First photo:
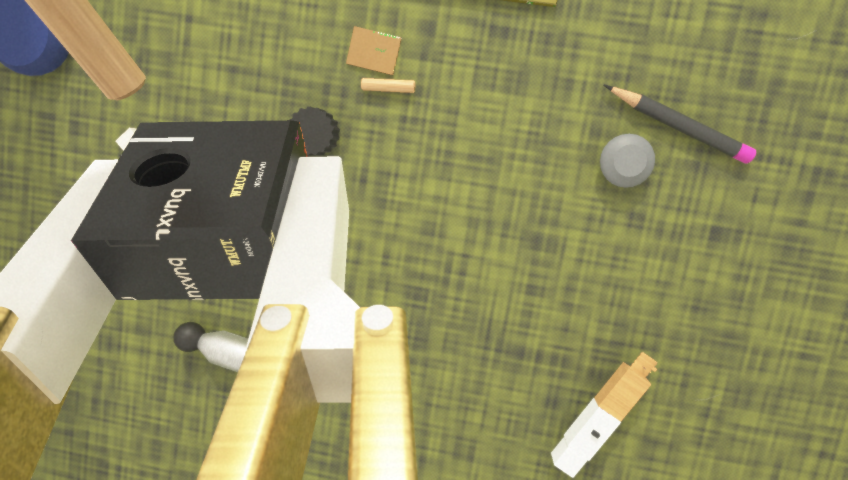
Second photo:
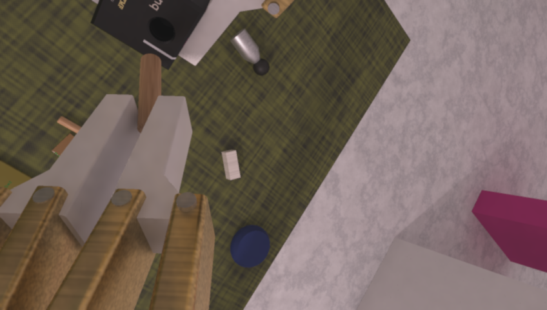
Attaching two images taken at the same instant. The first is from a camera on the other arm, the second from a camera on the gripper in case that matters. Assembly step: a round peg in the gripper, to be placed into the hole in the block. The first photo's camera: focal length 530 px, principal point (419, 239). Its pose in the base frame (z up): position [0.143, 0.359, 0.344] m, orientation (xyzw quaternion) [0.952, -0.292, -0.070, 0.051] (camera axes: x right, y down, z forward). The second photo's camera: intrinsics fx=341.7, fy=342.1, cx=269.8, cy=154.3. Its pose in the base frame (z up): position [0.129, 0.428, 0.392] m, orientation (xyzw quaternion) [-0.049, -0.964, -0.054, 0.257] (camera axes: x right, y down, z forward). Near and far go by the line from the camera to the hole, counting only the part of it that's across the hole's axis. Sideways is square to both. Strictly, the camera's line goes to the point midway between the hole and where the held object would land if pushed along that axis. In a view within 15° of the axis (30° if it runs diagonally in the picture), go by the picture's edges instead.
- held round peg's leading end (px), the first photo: (129, 90)
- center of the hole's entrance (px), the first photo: (160, 166)
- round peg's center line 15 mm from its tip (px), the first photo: (66, 11)
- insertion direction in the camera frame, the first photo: [0.02, 0.66, 0.75]
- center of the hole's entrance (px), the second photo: (161, 30)
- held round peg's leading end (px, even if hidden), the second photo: (151, 60)
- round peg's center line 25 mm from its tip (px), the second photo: (149, 108)
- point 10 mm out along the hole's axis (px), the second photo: (154, 42)
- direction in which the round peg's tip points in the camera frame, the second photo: [-0.17, -0.83, 0.53]
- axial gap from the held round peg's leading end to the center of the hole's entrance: 0.0136 m
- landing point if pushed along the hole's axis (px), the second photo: (160, 43)
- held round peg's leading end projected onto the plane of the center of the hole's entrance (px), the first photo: (158, 149)
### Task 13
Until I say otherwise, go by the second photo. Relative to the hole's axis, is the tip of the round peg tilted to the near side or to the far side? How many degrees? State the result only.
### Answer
near side, 2.4°
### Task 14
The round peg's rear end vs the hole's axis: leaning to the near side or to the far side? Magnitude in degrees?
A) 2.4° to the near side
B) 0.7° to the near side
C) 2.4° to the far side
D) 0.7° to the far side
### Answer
C
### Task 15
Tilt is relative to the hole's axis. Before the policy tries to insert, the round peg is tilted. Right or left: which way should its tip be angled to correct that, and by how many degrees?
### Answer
Right, 17.3 degrees
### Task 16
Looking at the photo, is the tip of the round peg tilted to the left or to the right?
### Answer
To the left.
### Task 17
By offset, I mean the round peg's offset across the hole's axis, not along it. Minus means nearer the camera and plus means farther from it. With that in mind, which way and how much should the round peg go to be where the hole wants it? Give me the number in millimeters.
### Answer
-5.4 mm
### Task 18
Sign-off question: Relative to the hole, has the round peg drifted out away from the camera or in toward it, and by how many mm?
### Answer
Out away from the camera, 5.4 mm
